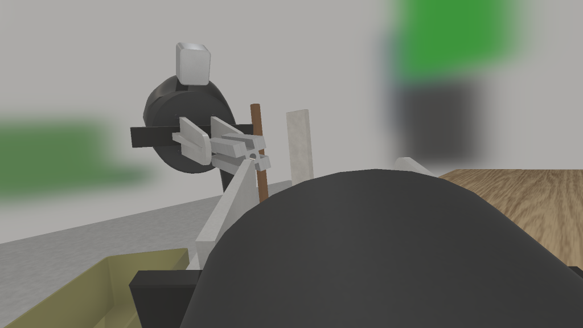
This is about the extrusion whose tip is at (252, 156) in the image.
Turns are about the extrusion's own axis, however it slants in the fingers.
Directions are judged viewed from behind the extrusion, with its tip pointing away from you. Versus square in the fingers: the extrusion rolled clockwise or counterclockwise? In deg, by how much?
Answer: clockwise, 13°
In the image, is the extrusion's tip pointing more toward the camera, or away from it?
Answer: toward
